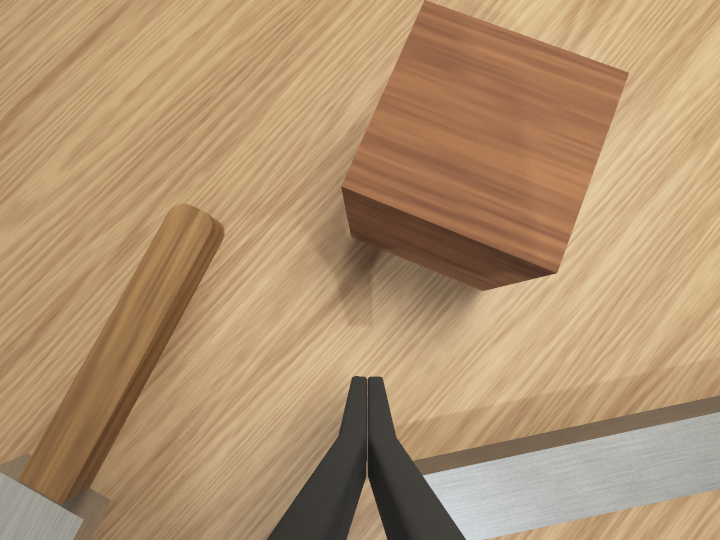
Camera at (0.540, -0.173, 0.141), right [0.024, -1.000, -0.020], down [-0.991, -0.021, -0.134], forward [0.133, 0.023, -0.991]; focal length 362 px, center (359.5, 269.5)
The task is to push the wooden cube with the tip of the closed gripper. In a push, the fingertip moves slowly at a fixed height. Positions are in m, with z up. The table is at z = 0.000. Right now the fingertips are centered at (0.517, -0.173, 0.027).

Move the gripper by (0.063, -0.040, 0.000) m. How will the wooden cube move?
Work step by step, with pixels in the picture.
The push goes from (367, 395) to (495, 198).
In the picture, it goes mostly up.
The center of mass is at (459, 173).
The push's line passes right of the center of mass.
Pushing up, right of the center of mass, turns it counterclockwise.
Answer: It slides, and turns counterclockwise by about 30° (seen from above).
